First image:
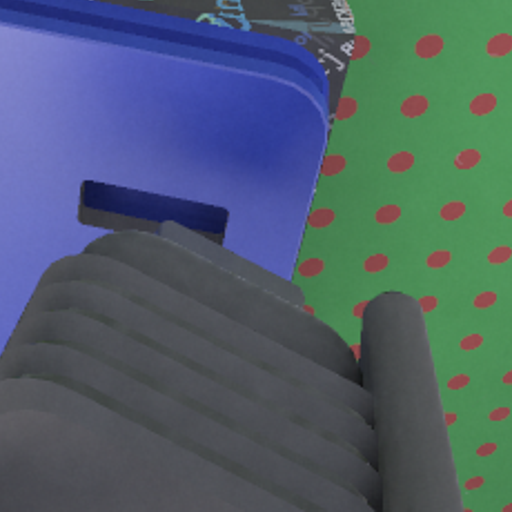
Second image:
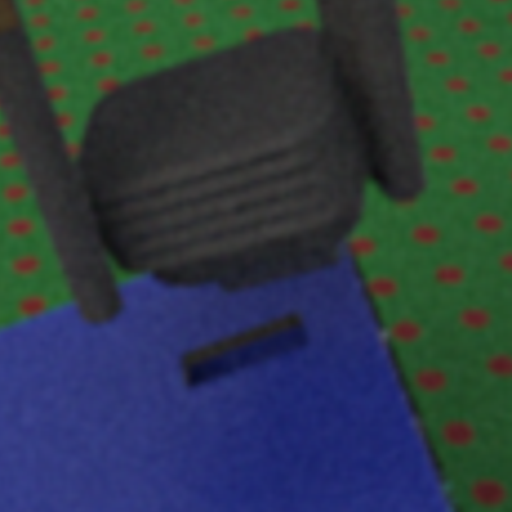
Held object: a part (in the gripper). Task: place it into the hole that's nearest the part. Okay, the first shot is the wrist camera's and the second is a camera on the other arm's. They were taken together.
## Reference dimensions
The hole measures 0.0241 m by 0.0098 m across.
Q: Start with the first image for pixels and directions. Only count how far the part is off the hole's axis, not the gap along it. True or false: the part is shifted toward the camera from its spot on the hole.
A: True
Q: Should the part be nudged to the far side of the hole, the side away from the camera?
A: Yes
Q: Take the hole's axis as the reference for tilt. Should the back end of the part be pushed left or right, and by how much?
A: Right, 6°
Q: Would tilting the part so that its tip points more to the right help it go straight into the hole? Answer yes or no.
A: no
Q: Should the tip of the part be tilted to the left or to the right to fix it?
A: The tip should be tilted to the left.
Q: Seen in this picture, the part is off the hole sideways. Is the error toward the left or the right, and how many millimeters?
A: Toward the right, 12.4 mm
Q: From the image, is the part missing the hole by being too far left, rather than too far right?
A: No
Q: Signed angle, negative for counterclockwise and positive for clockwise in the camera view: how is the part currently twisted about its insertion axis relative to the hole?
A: 15°
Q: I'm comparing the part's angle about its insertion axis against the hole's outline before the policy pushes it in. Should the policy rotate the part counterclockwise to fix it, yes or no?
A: Yes.
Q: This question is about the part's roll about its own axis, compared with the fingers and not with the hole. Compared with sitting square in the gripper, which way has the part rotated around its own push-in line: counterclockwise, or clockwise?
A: It has rotated clockwise, by 25 degrees.
